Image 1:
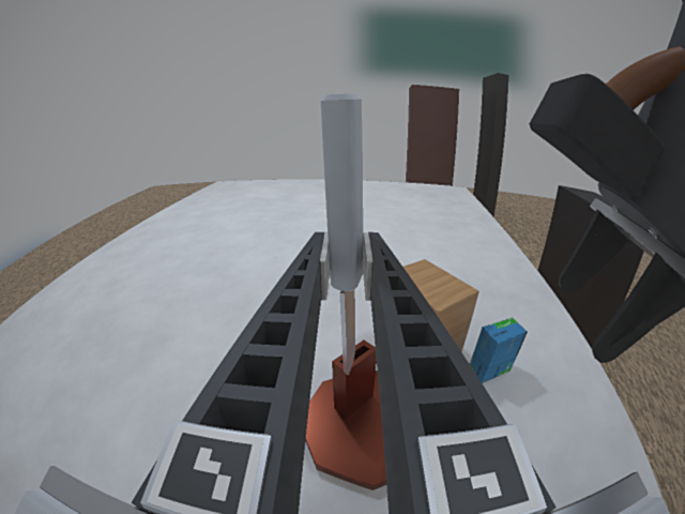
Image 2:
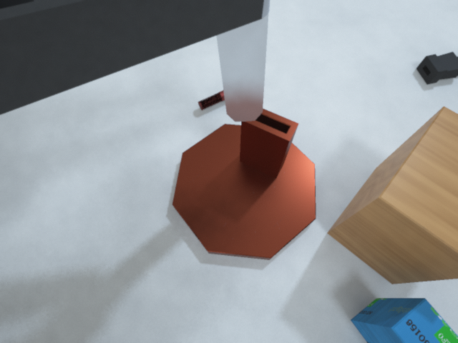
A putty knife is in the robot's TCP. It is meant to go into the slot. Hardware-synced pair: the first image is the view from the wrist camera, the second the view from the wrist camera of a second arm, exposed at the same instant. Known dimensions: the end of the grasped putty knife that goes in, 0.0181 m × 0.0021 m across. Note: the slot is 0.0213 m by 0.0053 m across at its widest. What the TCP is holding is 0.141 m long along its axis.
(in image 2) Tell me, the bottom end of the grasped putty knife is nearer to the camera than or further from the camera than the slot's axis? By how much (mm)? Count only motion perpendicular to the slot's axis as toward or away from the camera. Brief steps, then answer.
Image 2: tip at (244, 120), slot at (269, 121)
Image 1: tip at (350, 368), slot at (355, 354)
Let g be the gap along the axis, d the offset away from image 2's camera, and s the offset to the right in image 2
s ≈ -13.3 mm
In image 2 it looks -1.8 mm out along the axis: 0.57 g + 0.82 d + 0.06 s = -1.8
In image 1 it looks -2.9 mm across the axis (right is positive): -0.92 d + 0.4 s = -2.9
Solving: g = 2.0 mm, d = -2.6 mm
=> 2.6 mm nearer
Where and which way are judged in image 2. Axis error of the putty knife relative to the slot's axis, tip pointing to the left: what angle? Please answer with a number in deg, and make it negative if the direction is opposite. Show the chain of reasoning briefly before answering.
Tip at (244, 120)
50 mm back along its center line: (242, 41)
If it were straight, that would be at (249, 42)
The difference has a component of 7.6 px to the left
At about 2.71 px/mm, that's 7.6 / 2.71 = 2.8 mm
Its rear end leans asin(2.8 / 50) = 3° that way, so its tip points to the right
=> -3
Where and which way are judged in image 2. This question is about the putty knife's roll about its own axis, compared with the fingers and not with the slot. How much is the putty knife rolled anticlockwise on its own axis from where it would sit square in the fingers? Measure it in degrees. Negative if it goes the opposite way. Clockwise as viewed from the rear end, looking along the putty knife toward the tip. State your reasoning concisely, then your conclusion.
Across its tip, its midline runs from (235, 121) to (254, 119)
Square in the fingers, that would run from (235, 123) to (254, 117)
So it's rolled about 15° clockwise
=> -15
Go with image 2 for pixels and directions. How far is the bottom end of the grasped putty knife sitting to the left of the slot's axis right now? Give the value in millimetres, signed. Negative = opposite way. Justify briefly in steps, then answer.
Tip at (244, 120), slot at (269, 121)
Gap along the axis ≈ 2.1 mm
Pushed straight in, it lands at (244, 122)
Its miss has a component of 24.9 px to the left
Scale that way ≈ 1.87 px/mm
Offset = 24.9 / 1.87 = 13.3 mm
=> 13.3
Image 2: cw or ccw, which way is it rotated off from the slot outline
ccw
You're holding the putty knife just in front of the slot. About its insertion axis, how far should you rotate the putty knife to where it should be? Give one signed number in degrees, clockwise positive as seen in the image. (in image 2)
+30°
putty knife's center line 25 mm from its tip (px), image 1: (349, 338)
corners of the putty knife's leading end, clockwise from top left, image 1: (351, 361), (353, 361), (348, 375), (346, 374)
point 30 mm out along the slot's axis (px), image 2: (277, 82)
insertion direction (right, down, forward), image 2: [0.02, 0.41, 0.91]
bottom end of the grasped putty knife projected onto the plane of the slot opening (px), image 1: (350, 370)
